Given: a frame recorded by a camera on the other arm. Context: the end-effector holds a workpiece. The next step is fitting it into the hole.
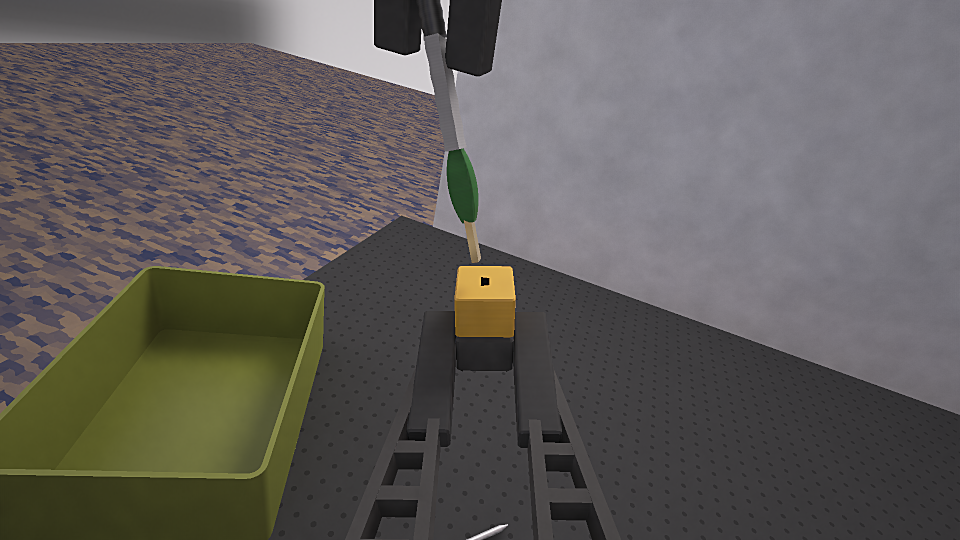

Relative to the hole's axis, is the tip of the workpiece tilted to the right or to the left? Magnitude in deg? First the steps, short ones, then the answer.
Tip at (476, 260)
50 mm back along its center line: (437, 50)
If it were straight, that would be at (476, 42)
The difference has a component of 40.9 px to the left
At about 4.67 px/mm, that's 40.9 / 4.67 = 8.8 mm
Its rear end leans asin(8.8 / 50) = 10° that way, so its tip points to the right
Final answer: 10° right
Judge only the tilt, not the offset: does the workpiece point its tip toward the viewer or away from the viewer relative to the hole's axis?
Toward
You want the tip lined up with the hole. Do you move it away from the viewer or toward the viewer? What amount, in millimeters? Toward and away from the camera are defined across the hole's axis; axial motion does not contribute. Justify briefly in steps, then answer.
Tip at (476, 260), hole at (485, 281)
Gap along the axis ≈ 5.9 mm
Pushed straight in, it lands at (476, 280)
Its miss has a component of 1.0 px away from the viewer
Scale that way ≈ 1.95 px/mm
Offset = 1.0 / 1.95 = 0.5 mm
Final answer: 0.5 mm toward
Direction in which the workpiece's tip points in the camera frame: [0.18, 0.95, 0.26]
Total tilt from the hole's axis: 16°
